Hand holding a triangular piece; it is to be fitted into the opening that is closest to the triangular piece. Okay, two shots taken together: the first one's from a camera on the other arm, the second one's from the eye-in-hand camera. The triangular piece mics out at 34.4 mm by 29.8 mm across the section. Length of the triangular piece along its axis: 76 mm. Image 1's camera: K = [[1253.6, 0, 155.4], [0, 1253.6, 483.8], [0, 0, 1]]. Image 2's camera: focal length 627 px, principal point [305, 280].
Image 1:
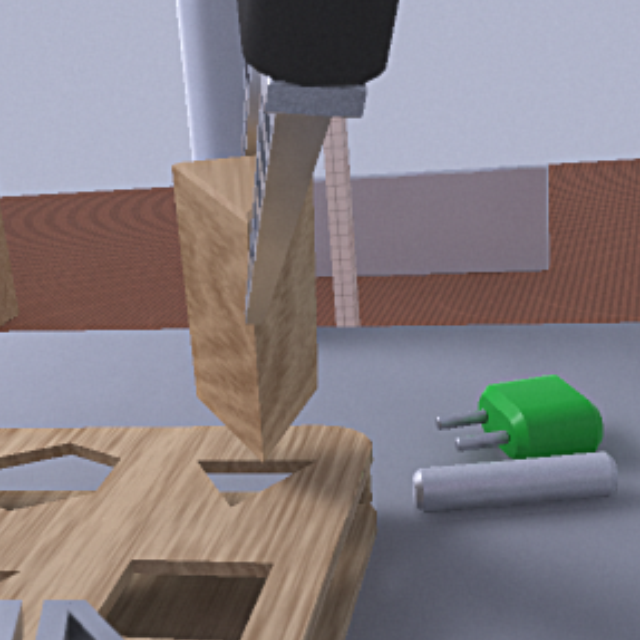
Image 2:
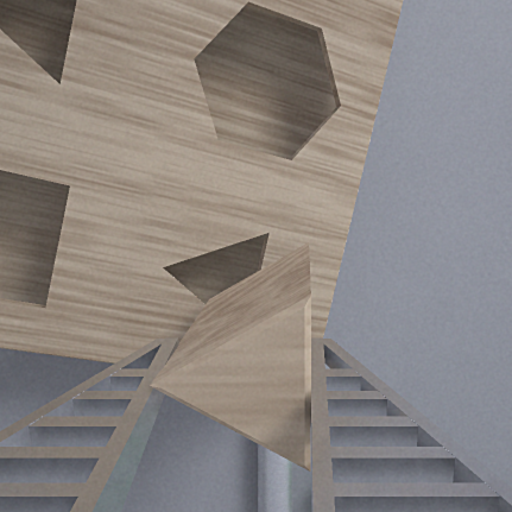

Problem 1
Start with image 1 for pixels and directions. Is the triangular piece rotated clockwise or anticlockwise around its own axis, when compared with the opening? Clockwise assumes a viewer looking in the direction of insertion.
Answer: Anticlockwise
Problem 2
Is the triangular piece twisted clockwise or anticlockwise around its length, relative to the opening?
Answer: Anticlockwise
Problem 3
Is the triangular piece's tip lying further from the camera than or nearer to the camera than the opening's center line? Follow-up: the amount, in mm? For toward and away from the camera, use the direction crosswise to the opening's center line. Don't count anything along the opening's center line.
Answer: Further, 12.3 mm
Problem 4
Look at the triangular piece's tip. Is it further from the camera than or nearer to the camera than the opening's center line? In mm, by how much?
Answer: Further, 12.3 mm
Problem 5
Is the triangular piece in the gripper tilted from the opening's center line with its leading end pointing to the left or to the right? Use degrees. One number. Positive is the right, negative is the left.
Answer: -1
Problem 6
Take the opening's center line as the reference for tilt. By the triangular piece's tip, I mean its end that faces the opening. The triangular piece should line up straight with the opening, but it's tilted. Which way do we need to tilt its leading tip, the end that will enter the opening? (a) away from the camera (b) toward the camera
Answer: b
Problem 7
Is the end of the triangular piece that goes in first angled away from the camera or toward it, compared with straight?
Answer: away
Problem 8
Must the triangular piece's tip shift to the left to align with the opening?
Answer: Yes
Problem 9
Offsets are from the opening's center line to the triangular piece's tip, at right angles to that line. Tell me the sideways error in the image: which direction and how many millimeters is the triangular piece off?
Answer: Right, 4.7 mm
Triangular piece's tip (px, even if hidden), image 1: [259, 418]
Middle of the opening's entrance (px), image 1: [248, 475]
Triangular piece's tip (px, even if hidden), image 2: [275, 298]
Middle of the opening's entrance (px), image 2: [226, 280]
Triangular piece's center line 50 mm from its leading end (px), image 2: [265, 346]
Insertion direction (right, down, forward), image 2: [-0.33, -0.15, 0.93]
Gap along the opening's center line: 11.6 mm
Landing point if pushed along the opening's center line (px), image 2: [265, 291]
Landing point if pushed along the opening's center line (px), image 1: [263, 456]
